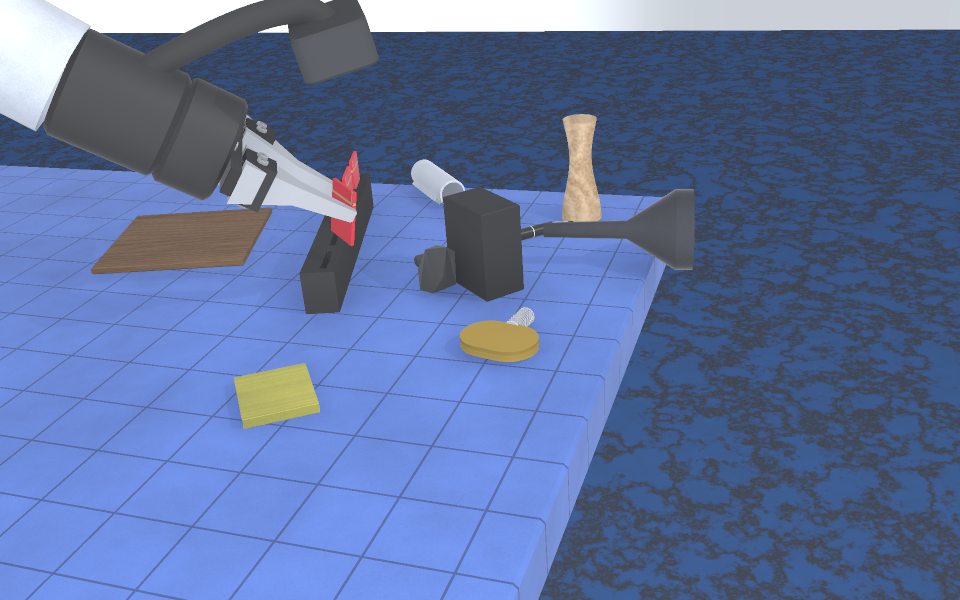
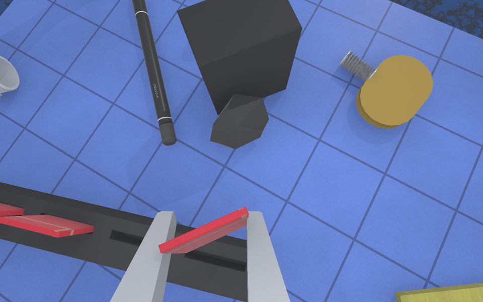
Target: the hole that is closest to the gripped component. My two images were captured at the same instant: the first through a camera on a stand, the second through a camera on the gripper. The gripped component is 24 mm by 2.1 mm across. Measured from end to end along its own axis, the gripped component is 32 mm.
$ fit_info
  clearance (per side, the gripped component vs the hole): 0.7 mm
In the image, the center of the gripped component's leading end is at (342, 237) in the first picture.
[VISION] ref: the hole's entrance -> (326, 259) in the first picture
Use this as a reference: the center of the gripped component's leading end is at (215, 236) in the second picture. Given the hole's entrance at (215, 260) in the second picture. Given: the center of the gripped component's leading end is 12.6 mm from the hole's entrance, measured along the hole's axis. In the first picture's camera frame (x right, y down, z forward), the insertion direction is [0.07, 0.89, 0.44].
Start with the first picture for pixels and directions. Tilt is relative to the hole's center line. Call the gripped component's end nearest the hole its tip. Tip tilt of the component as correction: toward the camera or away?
As correction, the tip should be tilted 3° toward the camera.
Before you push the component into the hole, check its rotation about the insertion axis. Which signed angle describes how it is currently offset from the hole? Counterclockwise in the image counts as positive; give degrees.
+36°
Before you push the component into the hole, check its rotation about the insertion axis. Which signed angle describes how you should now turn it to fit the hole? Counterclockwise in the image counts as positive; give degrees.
-36°
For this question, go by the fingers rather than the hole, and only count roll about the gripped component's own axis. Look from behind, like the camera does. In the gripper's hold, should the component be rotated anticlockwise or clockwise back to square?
It should be rotated clockwise by 24 degrees.
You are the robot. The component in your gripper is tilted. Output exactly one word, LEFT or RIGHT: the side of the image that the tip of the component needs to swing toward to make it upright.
RIGHT
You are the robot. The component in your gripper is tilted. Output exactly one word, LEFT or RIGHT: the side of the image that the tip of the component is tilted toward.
LEFT
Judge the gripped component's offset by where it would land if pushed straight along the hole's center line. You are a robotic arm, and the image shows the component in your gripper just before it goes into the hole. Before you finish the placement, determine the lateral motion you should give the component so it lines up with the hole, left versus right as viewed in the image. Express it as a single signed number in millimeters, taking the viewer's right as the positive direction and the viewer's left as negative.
-10.7 mm
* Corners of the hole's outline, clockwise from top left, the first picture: (326, 250), (332, 250), (325, 268), (319, 268)
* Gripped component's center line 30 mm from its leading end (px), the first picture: (344, 188)
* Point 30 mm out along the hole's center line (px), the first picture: (319, 210)
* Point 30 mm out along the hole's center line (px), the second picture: (200, 280)
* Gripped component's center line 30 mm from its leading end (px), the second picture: (205, 229)
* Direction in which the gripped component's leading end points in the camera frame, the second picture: [0.00, 0.36, 0.93]
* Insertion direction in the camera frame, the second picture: [0.05, 0.21, 0.98]
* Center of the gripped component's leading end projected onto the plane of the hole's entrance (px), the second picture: (220, 232)
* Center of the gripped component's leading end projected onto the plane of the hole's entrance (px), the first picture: (344, 258)
